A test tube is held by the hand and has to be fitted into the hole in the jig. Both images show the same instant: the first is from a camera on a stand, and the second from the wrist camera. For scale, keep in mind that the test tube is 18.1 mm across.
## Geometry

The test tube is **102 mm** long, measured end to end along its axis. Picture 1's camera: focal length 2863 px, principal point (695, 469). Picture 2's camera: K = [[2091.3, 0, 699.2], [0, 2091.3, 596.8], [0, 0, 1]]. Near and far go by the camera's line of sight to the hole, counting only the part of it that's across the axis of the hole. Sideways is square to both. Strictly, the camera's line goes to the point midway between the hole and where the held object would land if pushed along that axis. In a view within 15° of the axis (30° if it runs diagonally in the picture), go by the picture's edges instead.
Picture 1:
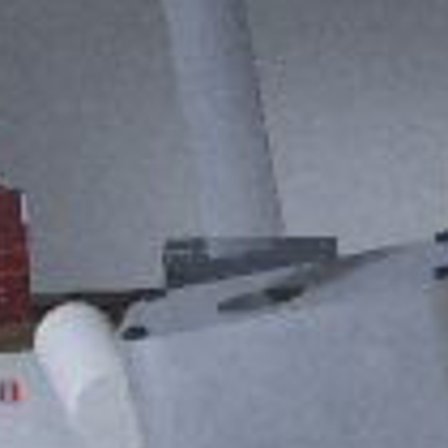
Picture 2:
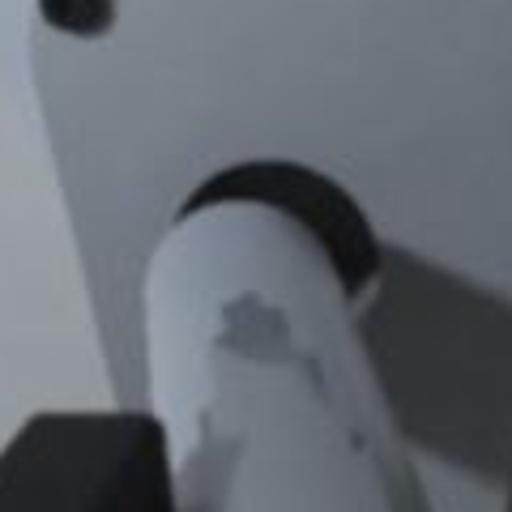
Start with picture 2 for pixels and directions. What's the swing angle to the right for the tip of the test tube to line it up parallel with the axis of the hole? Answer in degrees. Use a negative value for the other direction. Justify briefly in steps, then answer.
Tip at (242, 292)
50 mm back along its center line: (280, 457)
If it were straight, that would be at (155, 459)
The difference has a component of 111.1 px to the right
At about 13.76 px/mm, that's 111.1 / 13.76 = 8.1 mm
Its rear end leans asin(8.1 / 50) = 9° that way, so its tip points to the left
=> 9
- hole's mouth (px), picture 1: (261, 299)
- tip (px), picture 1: (248, 252)
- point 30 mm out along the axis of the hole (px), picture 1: (232, 173)
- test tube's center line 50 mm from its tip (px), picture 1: (210, 35)
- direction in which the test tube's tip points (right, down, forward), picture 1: [0.16, 0.98, 0.11]
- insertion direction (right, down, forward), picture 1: [0.18, 0.94, 0.29]
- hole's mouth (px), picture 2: (274, 263)
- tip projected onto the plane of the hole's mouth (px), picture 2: (257, 264)
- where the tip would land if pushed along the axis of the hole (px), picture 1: (259, 301)
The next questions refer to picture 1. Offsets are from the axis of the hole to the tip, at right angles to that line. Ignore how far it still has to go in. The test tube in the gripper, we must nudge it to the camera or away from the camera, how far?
Away from the camera, 1.7 mm.
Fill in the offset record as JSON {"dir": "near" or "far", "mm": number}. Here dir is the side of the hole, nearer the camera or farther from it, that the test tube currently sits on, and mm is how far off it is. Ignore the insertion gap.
{"dir": "near", "mm": 1.7}
